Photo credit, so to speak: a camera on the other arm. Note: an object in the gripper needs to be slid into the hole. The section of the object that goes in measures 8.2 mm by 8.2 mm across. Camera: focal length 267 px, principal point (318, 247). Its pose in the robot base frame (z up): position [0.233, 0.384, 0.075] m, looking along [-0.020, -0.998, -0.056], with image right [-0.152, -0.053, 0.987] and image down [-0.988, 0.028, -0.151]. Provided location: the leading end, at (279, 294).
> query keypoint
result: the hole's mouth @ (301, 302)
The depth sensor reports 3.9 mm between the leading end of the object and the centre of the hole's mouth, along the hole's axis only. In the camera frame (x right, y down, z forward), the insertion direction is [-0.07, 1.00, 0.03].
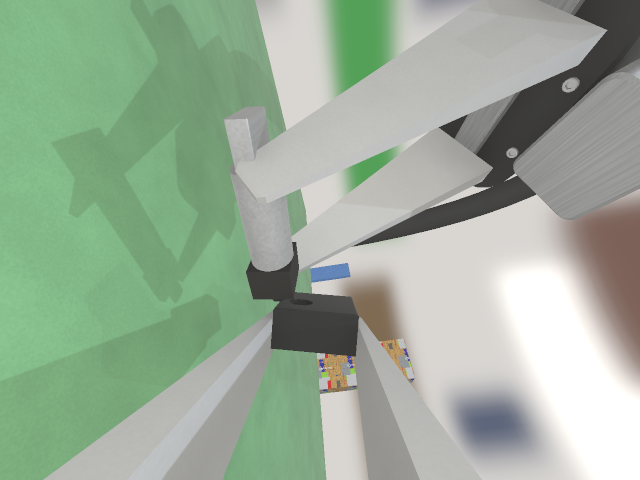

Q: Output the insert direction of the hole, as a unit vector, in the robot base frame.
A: [-0.97, 0.00, -0.22]

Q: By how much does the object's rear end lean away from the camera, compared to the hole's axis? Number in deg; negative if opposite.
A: -33

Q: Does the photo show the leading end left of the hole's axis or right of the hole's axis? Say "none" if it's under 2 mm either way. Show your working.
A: Leading end at (279, 294), hole at (301, 302)
Gap along the axis ≈ 3.9 mm
Pushed straight in, it lands at (279, 303)
Its miss has a component of 21.9 px left
Scale that way ≈ 2.39 px/mm
Offset = 21.9 / 2.39 = 9.2 mm
Final answer: left

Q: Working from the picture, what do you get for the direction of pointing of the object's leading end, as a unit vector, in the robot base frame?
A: [-0.82, -0.56, -0.11]

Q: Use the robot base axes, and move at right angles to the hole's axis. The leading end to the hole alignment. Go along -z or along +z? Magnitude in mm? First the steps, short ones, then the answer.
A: Move right ≈ 9.2 mm, along [-0.22, -0.14, 0.96]
Move farther from the camera ≈ 4.5 mm, along [0.03, -0.99, -0.14]
z: 9.2 × 0.96 + 4.5 × -0.14 = 8.2 mm
Final answer: 8.2 mm +z

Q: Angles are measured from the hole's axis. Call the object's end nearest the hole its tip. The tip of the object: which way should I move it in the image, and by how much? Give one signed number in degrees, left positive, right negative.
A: 9°

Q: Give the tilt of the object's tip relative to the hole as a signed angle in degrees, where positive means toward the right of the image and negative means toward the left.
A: +9°

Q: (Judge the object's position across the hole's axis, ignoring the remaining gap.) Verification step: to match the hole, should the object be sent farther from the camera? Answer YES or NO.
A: YES

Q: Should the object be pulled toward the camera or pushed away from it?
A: pushed

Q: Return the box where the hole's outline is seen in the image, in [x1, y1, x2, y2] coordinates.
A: [289, 299, 312, 305]

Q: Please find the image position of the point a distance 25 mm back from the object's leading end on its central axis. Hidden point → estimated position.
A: (270, 244)

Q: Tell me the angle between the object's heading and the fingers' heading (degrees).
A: 77

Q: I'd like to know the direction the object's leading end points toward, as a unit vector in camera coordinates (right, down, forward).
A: [0.05, 0.81, 0.58]

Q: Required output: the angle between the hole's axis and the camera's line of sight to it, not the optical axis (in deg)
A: 76

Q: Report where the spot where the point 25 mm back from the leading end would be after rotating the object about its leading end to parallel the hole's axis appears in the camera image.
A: (284, 233)
